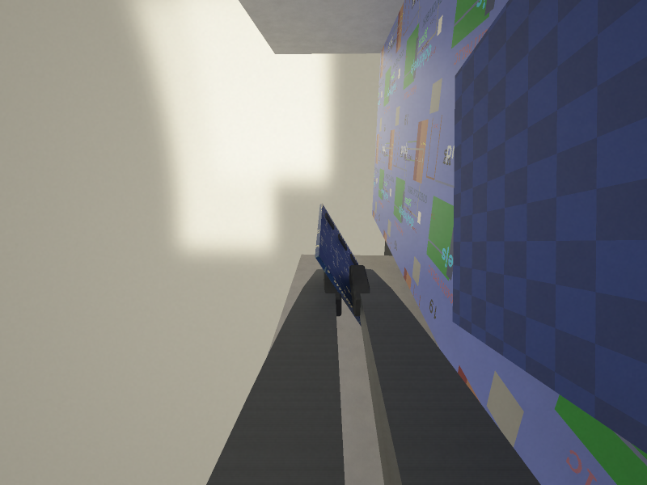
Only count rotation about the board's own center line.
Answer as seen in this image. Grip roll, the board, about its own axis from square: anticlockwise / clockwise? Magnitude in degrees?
anticlockwise, 30°

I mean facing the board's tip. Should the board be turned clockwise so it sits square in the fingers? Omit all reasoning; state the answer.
no
